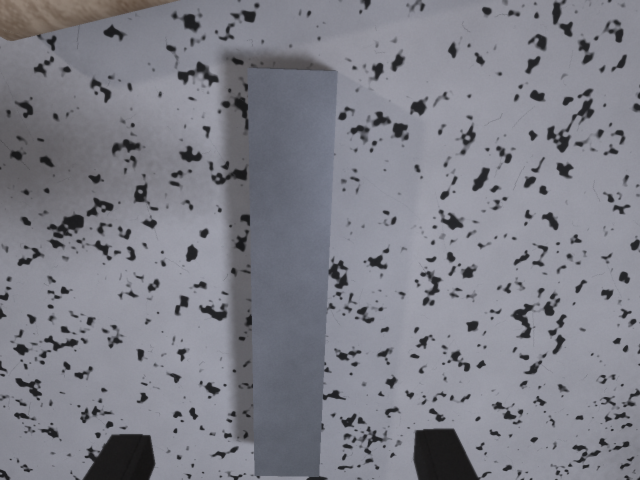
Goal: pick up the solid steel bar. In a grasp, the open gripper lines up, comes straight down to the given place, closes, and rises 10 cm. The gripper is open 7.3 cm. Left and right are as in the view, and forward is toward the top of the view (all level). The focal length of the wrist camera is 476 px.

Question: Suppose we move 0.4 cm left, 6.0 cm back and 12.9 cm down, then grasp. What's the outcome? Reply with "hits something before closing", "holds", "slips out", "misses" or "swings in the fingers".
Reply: swings in the fingers

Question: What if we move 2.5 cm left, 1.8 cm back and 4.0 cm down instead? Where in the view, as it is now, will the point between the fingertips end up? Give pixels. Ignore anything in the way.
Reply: [224, 404]

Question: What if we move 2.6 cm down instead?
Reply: [288, 385]
